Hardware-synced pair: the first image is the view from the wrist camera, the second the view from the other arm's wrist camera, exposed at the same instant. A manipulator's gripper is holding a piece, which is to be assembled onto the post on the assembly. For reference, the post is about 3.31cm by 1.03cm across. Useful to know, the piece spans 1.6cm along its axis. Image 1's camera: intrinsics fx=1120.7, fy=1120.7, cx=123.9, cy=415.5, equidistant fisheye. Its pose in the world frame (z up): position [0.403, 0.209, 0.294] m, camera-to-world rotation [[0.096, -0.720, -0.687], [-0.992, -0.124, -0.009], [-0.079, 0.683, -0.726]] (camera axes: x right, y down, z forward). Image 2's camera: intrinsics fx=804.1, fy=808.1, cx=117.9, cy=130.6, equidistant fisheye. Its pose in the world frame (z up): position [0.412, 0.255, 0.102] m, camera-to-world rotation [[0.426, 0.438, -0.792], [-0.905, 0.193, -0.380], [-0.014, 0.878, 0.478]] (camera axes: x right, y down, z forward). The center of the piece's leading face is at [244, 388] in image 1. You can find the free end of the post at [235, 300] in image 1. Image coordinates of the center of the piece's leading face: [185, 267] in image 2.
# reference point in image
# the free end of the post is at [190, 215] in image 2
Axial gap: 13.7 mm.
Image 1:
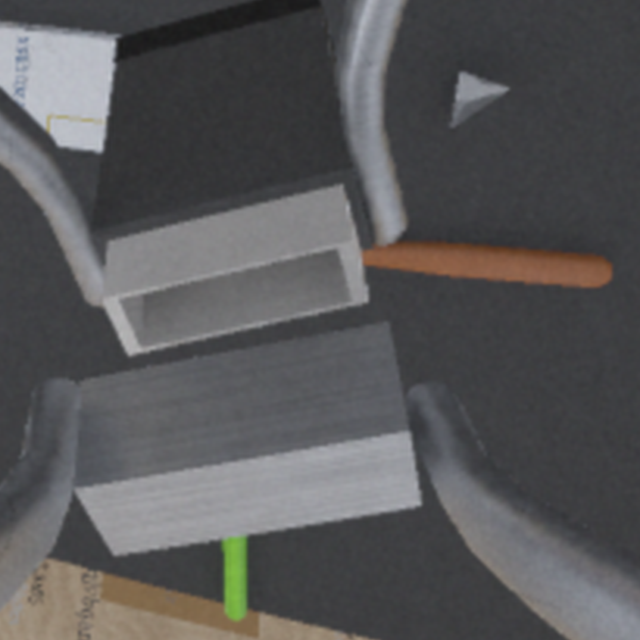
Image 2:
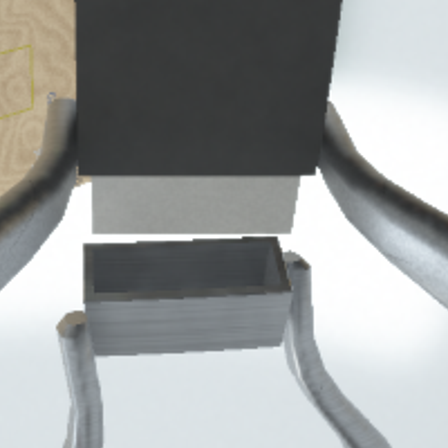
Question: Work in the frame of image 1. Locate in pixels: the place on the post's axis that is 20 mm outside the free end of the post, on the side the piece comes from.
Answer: [238, 410]

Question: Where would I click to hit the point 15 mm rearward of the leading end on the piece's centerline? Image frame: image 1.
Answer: [251, 489]

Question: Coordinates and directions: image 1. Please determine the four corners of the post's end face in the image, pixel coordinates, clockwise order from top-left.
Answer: [101, 299], [352, 240], [368, 302], [128, 355]

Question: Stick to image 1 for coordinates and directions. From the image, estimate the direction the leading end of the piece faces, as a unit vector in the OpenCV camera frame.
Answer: [0.01, -0.78, 0.63]

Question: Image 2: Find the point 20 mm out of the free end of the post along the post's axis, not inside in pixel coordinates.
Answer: [184, 302]

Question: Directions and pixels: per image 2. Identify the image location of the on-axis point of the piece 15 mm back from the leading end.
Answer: [181, 319]

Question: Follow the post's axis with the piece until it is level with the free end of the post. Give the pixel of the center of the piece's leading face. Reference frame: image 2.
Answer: [190, 206]

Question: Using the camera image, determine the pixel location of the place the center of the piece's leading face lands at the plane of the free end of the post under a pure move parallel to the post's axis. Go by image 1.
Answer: [242, 314]

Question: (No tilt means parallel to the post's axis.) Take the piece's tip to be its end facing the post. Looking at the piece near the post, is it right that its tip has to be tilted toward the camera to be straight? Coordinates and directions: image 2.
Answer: No

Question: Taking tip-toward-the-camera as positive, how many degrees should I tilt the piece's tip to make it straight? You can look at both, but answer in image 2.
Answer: -6 degrees

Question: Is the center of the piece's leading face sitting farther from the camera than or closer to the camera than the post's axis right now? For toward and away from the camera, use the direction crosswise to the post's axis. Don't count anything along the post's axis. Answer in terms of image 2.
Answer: Farther

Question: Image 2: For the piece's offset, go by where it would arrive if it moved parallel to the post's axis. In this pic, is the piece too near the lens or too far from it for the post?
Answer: Too far

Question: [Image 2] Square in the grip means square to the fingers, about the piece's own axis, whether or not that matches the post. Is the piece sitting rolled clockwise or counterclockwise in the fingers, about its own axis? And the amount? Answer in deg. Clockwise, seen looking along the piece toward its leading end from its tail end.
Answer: Counterclockwise, 17°

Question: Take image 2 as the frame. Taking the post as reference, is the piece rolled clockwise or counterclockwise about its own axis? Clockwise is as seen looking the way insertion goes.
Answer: Clockwise
